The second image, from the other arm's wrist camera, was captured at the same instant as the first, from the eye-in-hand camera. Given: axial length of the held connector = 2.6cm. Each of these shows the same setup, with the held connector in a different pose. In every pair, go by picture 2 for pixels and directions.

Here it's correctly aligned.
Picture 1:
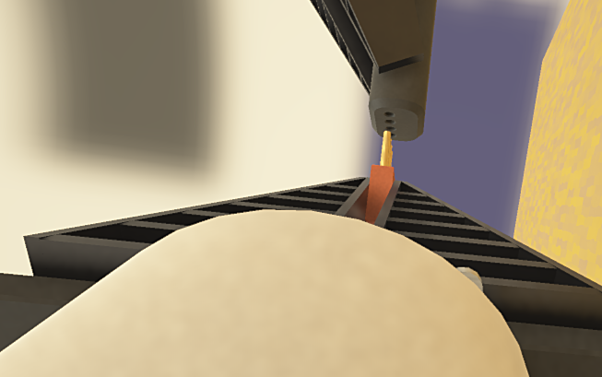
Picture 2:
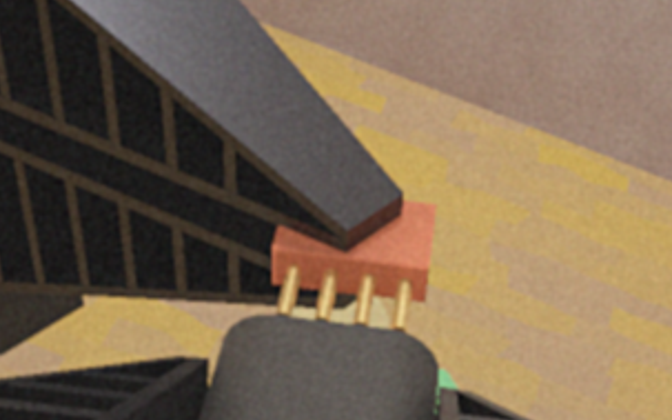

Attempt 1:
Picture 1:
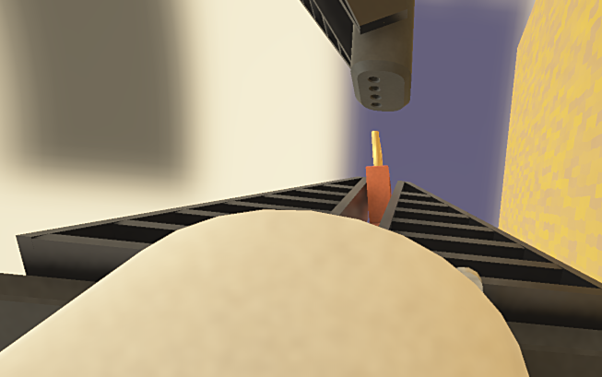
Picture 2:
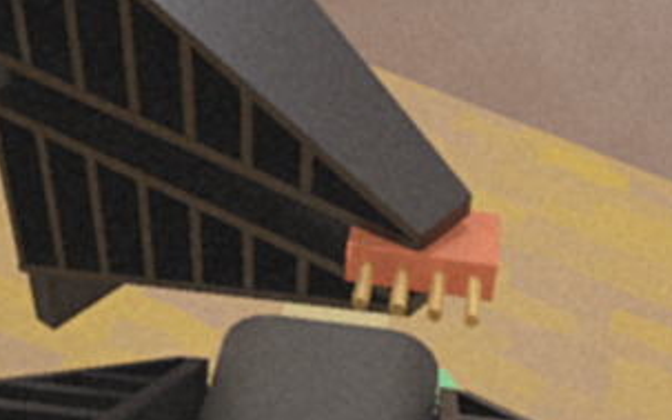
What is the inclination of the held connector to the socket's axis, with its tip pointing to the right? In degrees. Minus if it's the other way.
-1
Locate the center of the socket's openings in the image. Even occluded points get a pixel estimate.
(336, 351)
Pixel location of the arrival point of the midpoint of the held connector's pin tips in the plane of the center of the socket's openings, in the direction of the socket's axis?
(409, 363)

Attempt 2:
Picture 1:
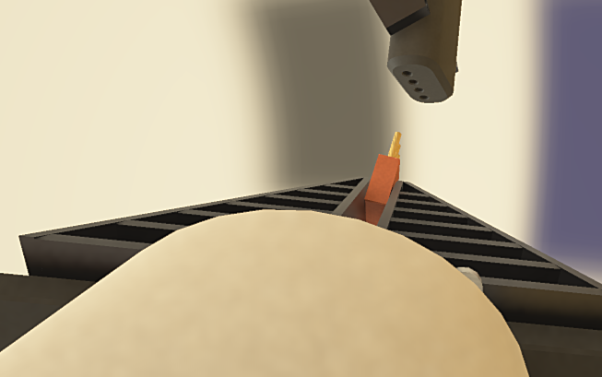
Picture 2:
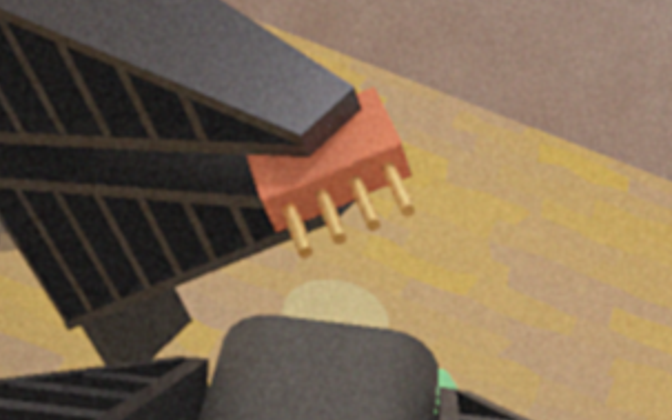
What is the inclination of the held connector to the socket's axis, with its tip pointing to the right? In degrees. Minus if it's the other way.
20
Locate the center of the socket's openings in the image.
(336, 351)
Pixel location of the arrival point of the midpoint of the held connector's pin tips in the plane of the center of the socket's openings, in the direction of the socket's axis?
(338, 326)

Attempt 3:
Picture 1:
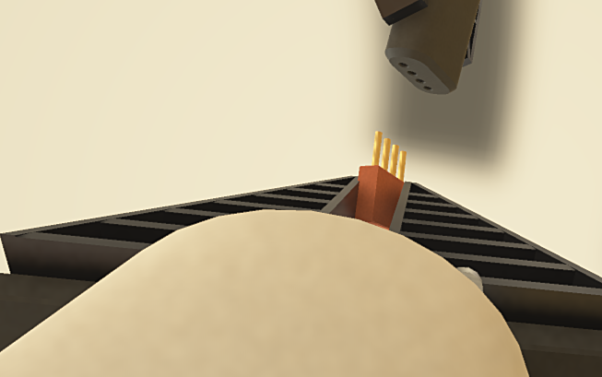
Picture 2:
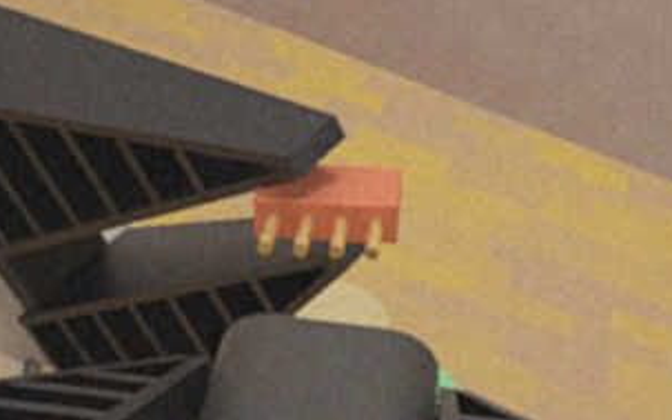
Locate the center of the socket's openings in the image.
(336, 351)
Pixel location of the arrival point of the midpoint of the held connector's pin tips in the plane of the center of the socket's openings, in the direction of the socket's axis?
(294, 354)

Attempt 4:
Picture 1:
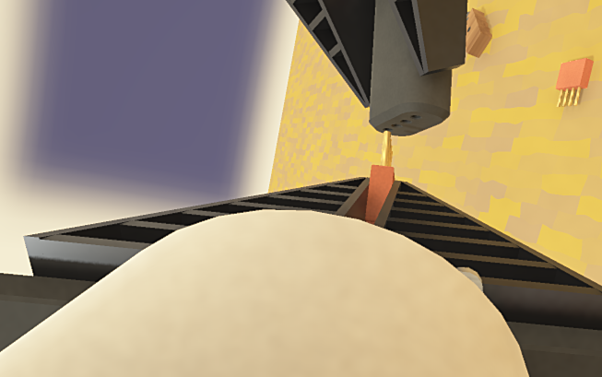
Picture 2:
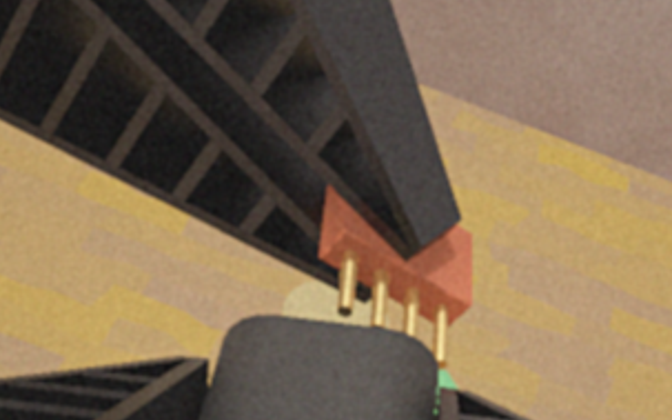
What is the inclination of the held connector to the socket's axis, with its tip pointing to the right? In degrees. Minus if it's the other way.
3
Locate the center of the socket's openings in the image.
(336, 351)
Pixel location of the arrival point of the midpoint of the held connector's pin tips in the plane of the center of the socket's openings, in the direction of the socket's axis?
(390, 358)

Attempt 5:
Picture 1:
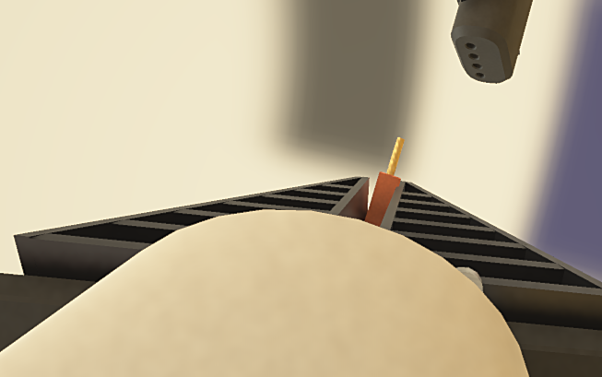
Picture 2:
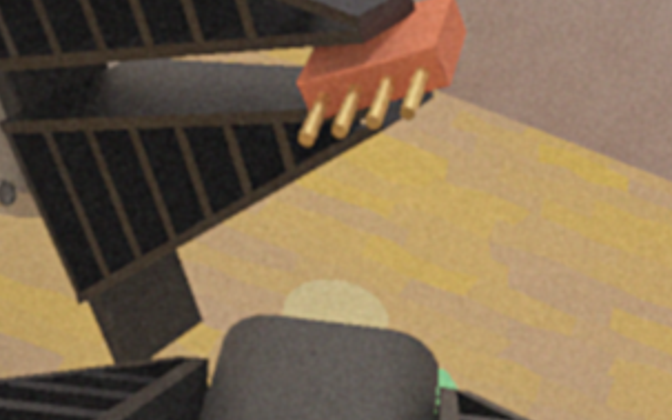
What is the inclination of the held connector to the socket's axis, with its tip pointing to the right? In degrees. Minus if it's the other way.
-5
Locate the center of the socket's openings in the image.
(336, 351)
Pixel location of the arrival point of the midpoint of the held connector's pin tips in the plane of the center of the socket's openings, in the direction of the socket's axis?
(329, 250)
